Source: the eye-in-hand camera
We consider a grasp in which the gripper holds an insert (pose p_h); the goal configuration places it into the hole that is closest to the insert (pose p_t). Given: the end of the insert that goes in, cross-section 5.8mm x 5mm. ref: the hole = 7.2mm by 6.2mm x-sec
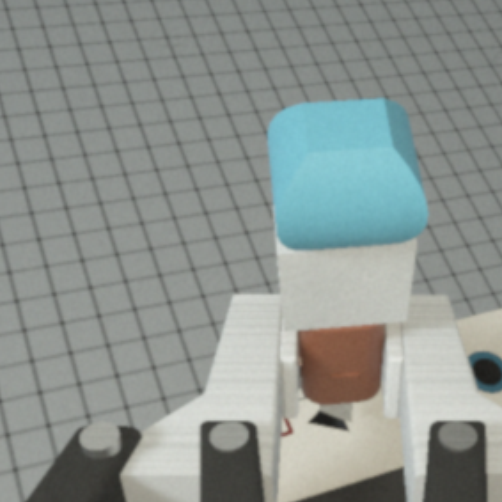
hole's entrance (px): (330, 416)
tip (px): (339, 409)
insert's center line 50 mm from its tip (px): (344, 206)
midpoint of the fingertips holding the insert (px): (340, 326)
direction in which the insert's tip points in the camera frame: [-0.03, 0.51, 0.86]
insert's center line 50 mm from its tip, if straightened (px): (423, 208)
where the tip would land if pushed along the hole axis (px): (333, 423)

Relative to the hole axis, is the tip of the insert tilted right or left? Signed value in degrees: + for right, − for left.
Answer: 10

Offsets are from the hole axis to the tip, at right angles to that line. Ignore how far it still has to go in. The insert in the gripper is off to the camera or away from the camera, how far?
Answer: To the camera, 1 mm.

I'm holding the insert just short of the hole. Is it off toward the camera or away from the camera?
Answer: It's off toward the camera.

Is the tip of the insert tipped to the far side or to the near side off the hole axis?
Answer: far side

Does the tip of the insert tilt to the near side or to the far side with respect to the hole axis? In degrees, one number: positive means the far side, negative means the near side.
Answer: 4

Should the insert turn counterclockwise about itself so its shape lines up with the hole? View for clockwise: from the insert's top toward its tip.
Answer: yes

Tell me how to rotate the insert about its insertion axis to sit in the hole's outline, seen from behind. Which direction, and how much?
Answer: Counterclockwise, 16 degrees

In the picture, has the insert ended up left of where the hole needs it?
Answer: No

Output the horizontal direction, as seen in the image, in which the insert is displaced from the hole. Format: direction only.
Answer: right
